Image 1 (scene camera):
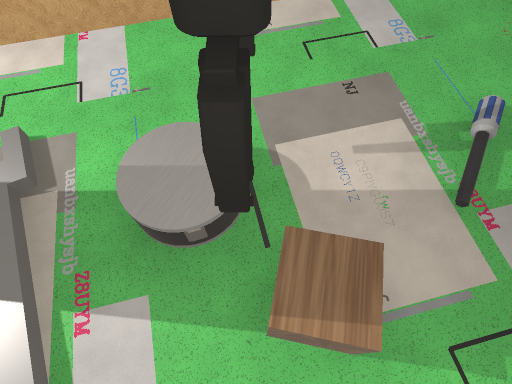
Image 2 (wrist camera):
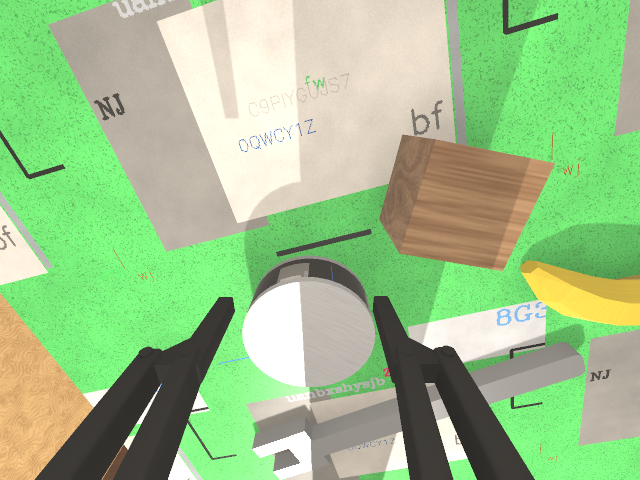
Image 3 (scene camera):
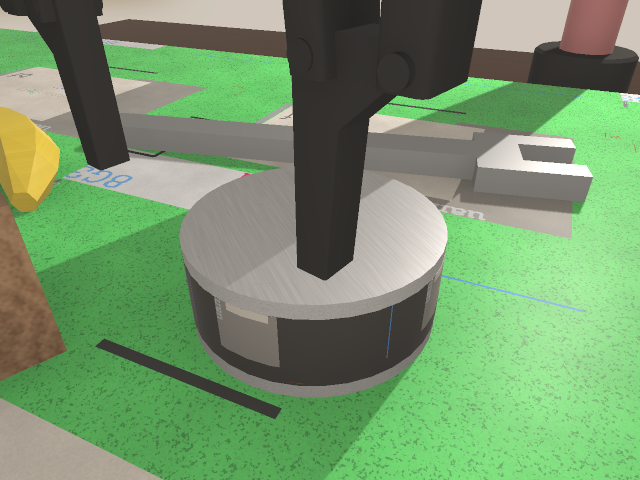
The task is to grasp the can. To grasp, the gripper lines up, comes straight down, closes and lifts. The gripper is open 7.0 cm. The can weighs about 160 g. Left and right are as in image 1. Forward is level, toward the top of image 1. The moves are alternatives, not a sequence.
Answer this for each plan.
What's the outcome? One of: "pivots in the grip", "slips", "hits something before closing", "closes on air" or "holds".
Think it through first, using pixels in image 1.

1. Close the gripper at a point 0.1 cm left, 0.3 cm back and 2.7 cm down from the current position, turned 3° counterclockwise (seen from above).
Open fingertips: [241, 134] and [244, 223]
Their height above the table: 3.2 cm
Way in: clear.
The fingers overlap it by 0.3 cm from their tips.
They meet a corner or a slope.
That's too steep for friction to hold.
Answer: slips

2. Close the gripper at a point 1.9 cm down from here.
Open fingertips: [242, 214] and [245, 124]
Their height above the table: 4.0 cm
Way in: clear.
Between the pads: nothing. They close 0.5 cm short of it.
Answer: closes on air
